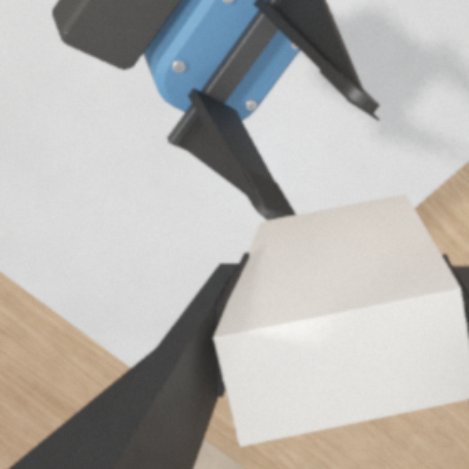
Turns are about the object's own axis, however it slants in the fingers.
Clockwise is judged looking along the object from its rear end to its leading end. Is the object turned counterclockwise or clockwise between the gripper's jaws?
Counterclockwise
